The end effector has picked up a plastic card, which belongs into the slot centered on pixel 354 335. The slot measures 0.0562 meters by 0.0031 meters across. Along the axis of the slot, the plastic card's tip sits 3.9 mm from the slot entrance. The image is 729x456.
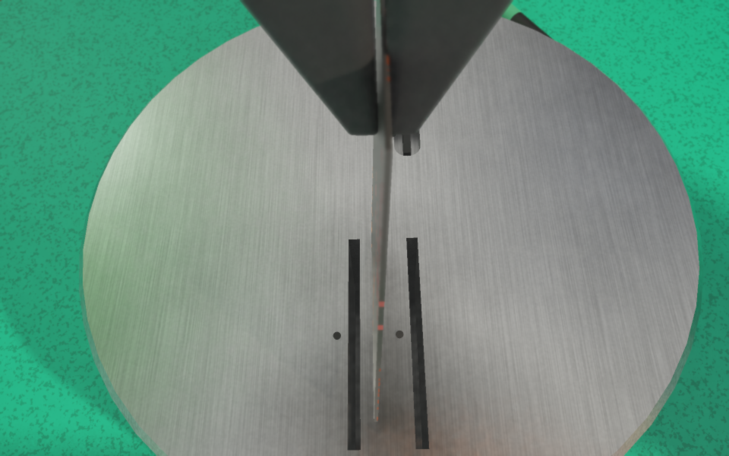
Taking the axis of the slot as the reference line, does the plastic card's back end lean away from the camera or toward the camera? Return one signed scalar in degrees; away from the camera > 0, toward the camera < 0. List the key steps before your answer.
Bottom at [374, 317]
50 mm back along its center line: [378, 184]
If it were straight, that would be at [366, 214]
The difference has a component of 30.2 px away from the camera
At about 4.5 px/mm, that's 30.2 / 4.5 = 6.7 mm
Its back end leans asin(6.7 / 50) = 8° that way, so its bottom points toward the camera
Answer: 8
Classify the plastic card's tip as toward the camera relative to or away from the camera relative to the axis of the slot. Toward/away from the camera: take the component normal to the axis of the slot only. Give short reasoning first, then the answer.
Bottom at [374, 317], slot at [354, 335]
Gap along the axis ≈ 3.9 mm
Pushed straight in, it lands at [374, 323]
Its miss has a component of 9.4 px away from the camera
Scale that way ≈ 3.69 px/mm
Offset = 9.4 / 3.69 = 2.5 mm
Answer: Away
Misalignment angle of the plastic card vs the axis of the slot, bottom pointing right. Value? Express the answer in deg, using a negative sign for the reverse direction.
-4
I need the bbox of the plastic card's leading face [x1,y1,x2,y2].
[371, 237, 377, 416]
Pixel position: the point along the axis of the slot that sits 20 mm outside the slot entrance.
[349, 304]
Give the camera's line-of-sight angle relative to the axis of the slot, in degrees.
21
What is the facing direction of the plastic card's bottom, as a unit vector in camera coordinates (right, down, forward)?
[0.00, 0.62, 0.79]
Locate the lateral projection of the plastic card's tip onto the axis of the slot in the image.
[353, 330]
